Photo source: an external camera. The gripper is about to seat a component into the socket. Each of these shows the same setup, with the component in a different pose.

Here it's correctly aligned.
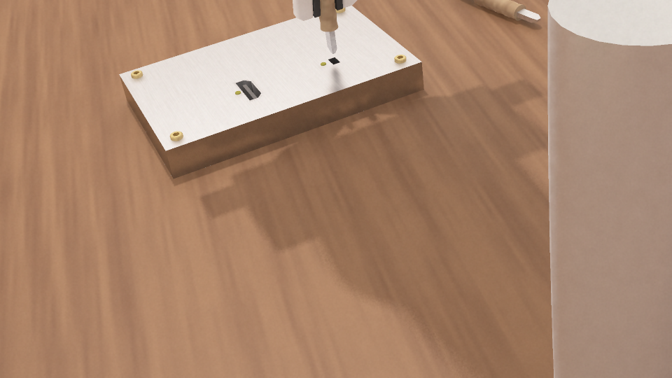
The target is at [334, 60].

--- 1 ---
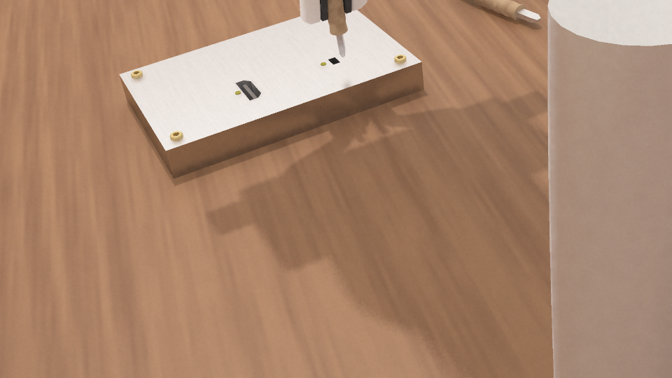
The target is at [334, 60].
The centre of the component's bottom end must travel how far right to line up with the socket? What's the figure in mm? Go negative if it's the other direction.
-3.5
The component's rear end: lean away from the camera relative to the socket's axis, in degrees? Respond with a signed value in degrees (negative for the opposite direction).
-1

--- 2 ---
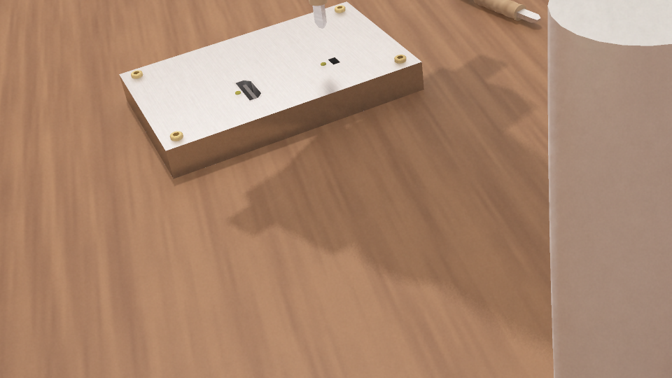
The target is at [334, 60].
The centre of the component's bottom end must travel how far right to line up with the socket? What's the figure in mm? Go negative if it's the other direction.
2.7
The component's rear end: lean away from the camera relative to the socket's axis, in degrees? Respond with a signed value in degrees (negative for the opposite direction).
0

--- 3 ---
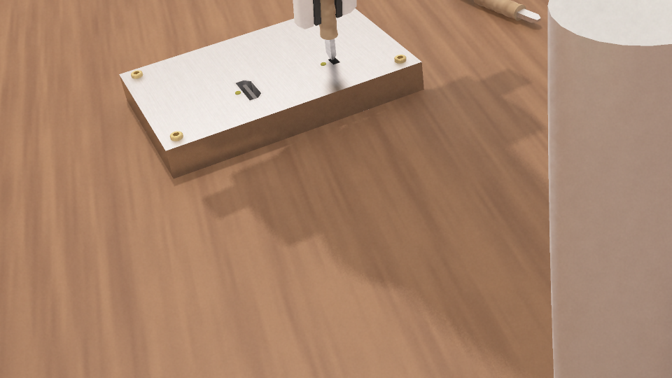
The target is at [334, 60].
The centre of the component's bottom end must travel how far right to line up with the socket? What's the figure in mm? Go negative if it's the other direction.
0.7
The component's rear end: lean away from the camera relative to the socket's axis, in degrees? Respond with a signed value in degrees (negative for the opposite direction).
-5

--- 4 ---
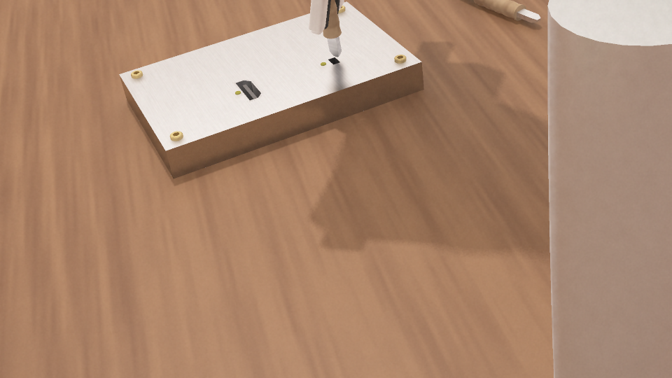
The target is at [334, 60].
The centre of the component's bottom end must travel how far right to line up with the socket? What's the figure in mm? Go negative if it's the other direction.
-1.1
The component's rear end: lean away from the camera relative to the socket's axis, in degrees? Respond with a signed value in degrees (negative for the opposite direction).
-8

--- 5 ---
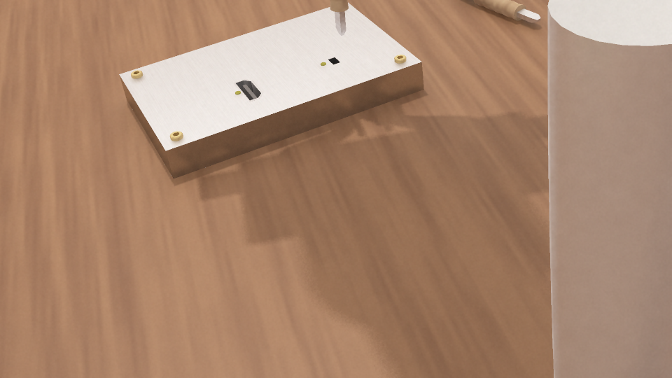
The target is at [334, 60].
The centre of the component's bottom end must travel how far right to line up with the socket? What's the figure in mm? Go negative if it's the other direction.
-3.8
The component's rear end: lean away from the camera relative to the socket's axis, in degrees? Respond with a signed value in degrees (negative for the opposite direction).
1

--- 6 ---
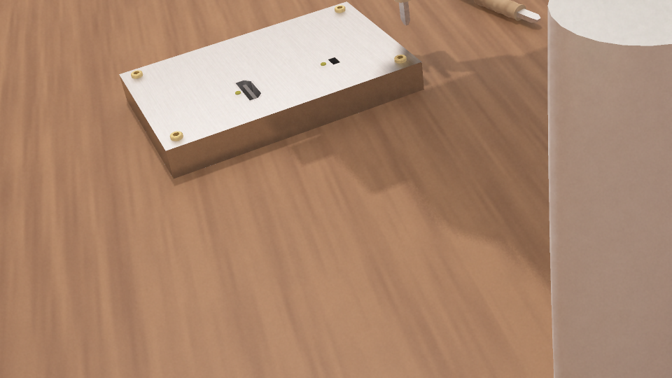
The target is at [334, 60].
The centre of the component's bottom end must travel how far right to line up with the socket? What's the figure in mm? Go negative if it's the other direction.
-27.5
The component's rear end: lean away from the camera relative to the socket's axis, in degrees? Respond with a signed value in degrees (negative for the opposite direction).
6
